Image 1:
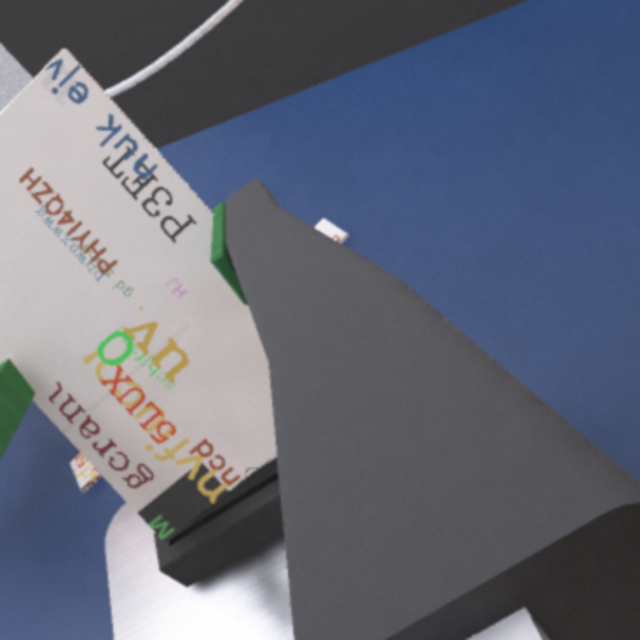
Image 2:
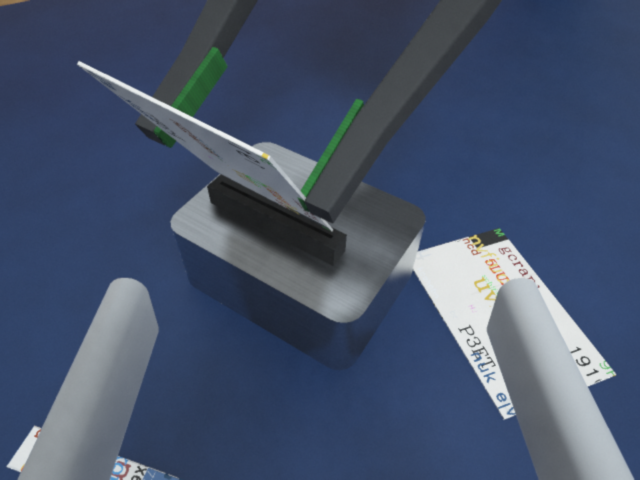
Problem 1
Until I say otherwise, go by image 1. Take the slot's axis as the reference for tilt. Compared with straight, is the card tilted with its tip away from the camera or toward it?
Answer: It's tilted with its tip toward the camera.

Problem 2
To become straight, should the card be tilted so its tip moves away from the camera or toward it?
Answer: It should be tilted so its tip moves away from the camera.

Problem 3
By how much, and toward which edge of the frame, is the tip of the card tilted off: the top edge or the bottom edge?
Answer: 7° toward the bottom edge

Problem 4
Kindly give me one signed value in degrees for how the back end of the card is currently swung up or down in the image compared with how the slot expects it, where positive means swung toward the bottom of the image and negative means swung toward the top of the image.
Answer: -7°
